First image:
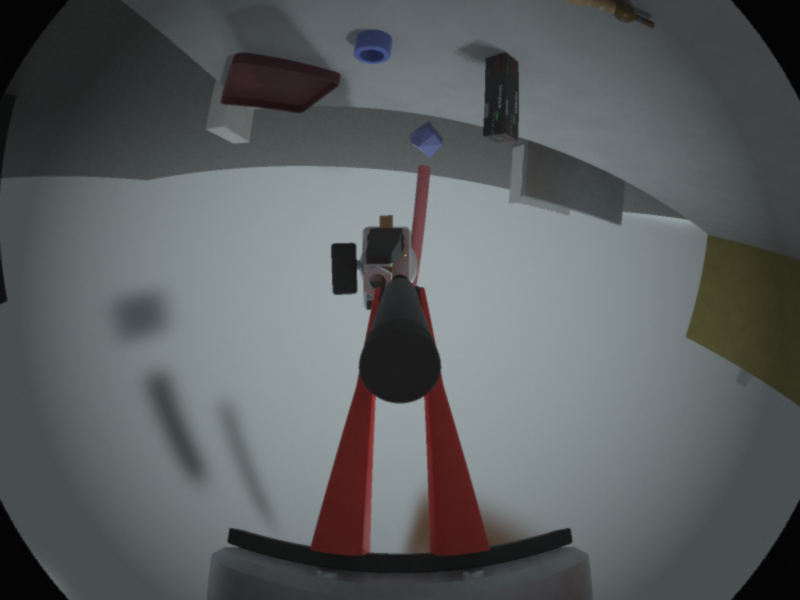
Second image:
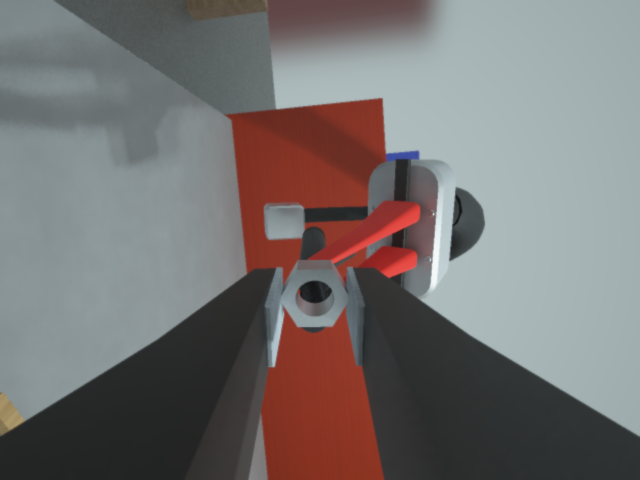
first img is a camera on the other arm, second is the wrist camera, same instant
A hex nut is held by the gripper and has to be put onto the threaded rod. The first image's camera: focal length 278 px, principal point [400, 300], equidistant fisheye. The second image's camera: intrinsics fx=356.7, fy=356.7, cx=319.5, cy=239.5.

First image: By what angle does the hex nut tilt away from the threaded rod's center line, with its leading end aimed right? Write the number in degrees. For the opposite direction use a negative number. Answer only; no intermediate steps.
0
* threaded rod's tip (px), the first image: [400, 283]
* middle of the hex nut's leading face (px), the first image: [377, 282]
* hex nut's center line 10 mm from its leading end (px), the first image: [378, 280]
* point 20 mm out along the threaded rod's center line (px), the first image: [400, 279]
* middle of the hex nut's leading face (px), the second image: [314, 286]
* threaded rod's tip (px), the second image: [313, 319]
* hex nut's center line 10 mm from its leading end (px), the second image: [314, 298]
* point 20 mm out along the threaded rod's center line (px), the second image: [313, 348]
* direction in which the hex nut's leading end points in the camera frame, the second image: [-0.02, -0.24, 0.97]
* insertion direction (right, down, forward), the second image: [-0.02, -0.24, 0.97]
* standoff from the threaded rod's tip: 6.4 mm
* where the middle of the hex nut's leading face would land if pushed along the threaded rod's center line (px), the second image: [314, 280]
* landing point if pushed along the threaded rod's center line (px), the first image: [376, 284]
